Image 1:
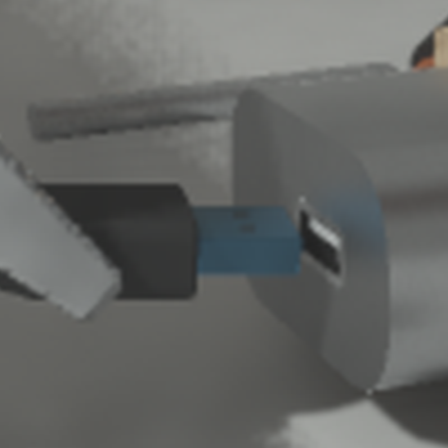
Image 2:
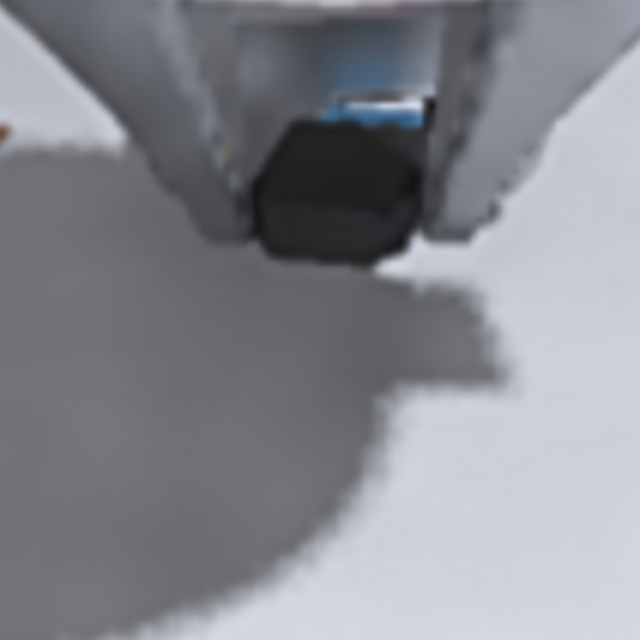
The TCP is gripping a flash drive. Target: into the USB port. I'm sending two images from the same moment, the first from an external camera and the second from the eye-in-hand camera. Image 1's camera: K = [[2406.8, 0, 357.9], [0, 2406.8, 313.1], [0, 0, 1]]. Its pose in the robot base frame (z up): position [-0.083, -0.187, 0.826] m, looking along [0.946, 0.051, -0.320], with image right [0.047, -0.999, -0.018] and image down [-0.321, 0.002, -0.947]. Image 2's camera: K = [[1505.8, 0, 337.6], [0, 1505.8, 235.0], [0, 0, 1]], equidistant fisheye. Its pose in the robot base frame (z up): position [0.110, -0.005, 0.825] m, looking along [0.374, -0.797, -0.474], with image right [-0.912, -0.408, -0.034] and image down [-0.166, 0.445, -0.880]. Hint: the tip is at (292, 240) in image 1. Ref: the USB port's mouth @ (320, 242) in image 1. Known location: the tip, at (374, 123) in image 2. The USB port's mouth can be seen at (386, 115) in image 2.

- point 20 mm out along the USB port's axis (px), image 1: (151, 264)
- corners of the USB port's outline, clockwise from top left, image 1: (300, 207), (339, 236), (340, 278), (301, 248)
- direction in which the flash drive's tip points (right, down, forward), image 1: [0.98, -0.01, 0.20]
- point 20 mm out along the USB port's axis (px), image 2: (391, 184)
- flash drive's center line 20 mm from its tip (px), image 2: (347, 181)
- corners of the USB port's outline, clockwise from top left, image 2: (337, 98), (434, 96), (434, 131), (338, 134)
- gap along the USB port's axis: 2.8 mm
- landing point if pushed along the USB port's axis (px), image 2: (374, 114)
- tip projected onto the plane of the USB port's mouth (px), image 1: (315, 237)
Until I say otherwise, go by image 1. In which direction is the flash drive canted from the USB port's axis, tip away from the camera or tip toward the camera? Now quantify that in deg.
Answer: toward, 9 deg
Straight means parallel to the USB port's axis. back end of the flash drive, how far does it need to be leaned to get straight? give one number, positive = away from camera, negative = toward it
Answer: -9°
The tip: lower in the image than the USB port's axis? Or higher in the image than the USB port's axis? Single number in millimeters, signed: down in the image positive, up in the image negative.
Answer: -0.6
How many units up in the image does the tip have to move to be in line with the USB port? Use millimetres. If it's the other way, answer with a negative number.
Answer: -0.6
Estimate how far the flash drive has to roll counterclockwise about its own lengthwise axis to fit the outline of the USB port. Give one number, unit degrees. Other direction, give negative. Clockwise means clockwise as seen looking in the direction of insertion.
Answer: +2
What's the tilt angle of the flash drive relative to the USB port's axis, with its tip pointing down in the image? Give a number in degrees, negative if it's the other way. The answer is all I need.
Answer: +7
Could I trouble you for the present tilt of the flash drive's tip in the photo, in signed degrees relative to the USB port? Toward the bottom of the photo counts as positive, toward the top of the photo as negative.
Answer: +7°
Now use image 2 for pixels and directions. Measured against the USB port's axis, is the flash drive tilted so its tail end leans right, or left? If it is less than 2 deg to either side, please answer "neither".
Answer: left
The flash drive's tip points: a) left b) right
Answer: b
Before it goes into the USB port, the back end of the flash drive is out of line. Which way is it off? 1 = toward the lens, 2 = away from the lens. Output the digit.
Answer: 1
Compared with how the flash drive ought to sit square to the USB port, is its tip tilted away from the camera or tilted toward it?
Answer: Away from the camera
